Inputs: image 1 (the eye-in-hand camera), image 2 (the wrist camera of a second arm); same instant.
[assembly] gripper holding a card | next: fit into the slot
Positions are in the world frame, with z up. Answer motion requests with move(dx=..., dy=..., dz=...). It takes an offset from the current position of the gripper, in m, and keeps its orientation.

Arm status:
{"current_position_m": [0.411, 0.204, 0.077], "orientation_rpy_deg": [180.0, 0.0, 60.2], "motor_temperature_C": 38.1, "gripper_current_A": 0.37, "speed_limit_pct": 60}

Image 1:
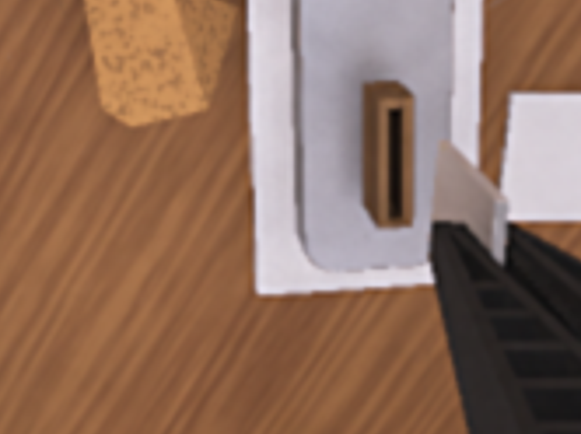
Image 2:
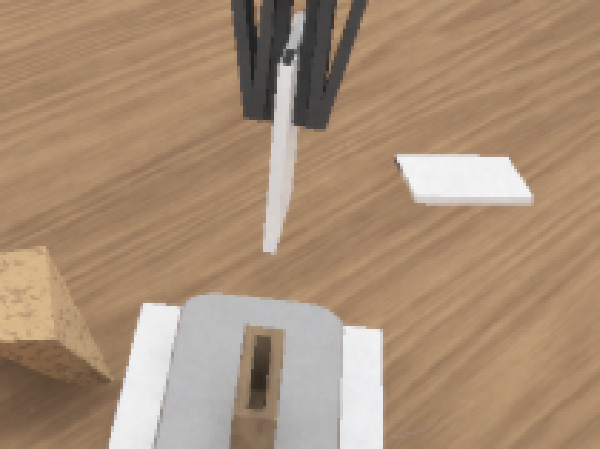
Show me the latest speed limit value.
60%
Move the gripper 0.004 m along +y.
move(dx=0.000, dy=0.004, dz=0.000)
